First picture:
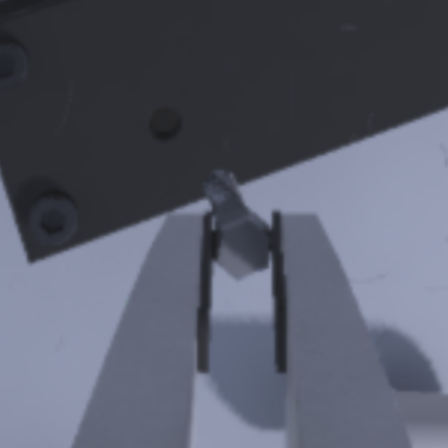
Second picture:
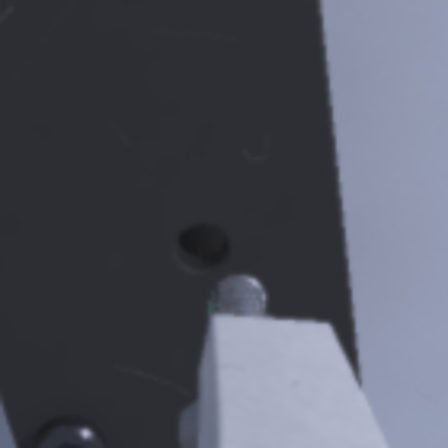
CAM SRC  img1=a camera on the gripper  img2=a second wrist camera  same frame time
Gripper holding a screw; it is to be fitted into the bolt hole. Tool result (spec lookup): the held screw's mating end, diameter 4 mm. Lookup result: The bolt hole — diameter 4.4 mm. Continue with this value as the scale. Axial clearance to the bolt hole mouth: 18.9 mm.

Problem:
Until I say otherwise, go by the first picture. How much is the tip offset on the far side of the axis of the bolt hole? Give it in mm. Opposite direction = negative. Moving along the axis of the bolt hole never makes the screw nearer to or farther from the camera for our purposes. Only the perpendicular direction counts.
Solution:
2
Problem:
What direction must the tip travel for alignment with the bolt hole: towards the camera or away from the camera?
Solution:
towards
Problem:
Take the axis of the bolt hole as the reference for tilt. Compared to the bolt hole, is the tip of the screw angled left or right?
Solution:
Left.
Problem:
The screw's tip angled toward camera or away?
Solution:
away
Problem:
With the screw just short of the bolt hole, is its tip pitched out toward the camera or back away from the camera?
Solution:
Back away from the camera
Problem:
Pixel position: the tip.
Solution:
(219, 184)
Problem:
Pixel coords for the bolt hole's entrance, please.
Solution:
(164, 123)
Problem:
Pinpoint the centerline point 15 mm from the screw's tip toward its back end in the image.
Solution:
(237, 230)
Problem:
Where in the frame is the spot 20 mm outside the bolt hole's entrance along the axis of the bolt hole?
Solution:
(166, 181)
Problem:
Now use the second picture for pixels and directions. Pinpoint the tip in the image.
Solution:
(237, 299)
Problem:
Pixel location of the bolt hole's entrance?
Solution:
(201, 249)
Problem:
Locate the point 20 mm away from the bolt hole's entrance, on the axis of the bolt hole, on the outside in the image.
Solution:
(206, 385)
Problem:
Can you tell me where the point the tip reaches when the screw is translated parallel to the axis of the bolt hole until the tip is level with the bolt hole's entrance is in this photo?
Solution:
(228, 177)
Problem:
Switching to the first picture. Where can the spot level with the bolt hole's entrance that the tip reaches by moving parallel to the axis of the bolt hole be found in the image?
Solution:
(212, 130)
